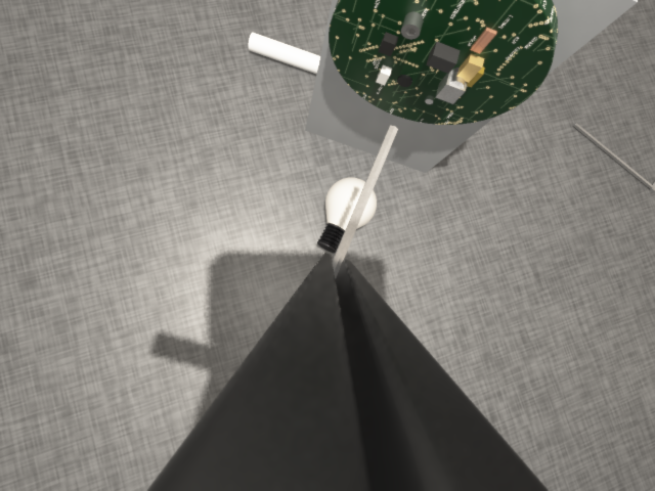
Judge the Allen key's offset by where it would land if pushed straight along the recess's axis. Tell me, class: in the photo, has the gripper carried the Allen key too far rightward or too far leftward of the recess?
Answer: It has carried it too far rightward.
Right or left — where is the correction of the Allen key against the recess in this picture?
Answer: Left
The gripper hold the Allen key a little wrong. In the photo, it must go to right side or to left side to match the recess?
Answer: Left side
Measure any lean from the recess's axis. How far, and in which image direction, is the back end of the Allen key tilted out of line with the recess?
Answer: 6.3° to the left
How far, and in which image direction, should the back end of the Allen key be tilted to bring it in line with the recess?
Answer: 6.3° to the right
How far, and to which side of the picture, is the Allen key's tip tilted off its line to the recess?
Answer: 6.3° to the right
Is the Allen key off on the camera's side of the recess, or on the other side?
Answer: the other side
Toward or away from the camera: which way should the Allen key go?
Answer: Toward the camera
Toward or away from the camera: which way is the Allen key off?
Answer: Away from the camera
